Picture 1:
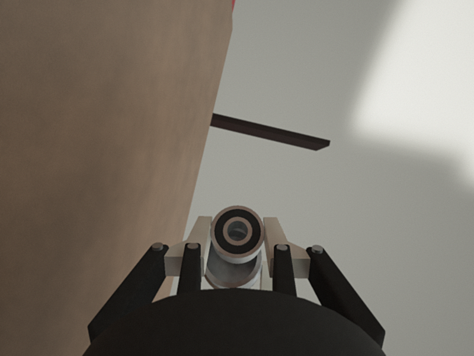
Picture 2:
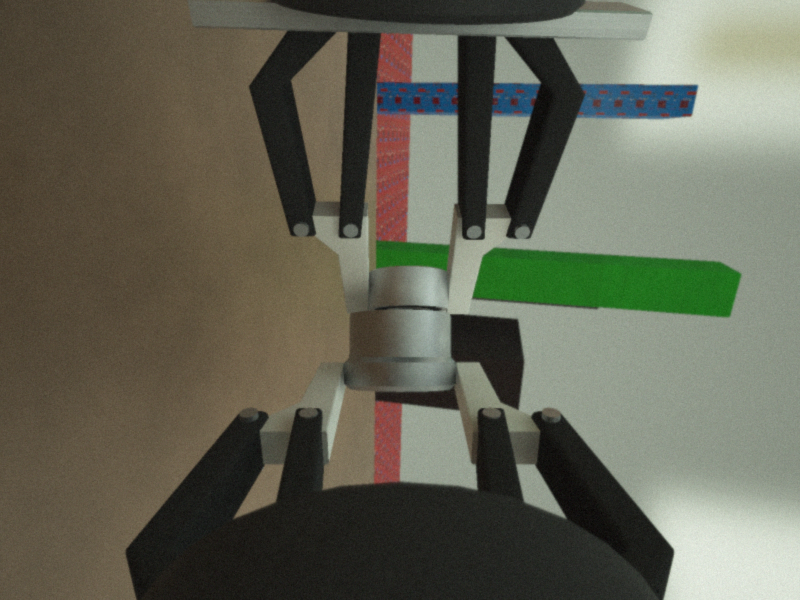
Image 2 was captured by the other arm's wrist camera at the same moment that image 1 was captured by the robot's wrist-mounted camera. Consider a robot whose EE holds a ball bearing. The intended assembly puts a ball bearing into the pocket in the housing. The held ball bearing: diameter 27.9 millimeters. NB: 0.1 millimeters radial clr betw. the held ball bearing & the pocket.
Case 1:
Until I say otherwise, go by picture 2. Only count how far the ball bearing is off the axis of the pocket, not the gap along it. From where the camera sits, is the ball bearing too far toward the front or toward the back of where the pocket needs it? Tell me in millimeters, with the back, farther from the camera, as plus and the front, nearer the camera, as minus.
+9.2 mm

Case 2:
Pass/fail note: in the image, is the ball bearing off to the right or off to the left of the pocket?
Off to the right

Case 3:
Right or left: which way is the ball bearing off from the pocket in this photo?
It's off to the right.
